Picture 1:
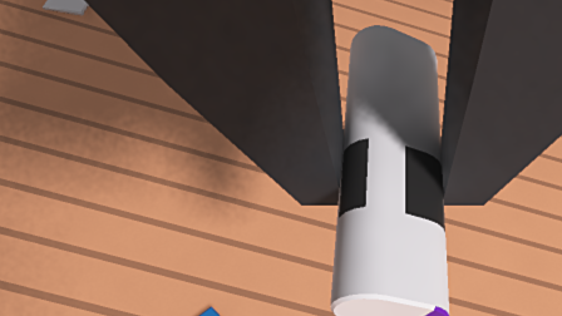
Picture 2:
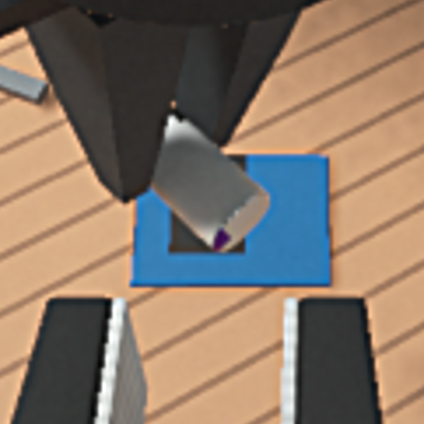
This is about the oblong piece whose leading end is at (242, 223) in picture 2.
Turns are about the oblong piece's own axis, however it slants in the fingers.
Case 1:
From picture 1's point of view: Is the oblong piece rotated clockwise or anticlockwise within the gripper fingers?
clockwise
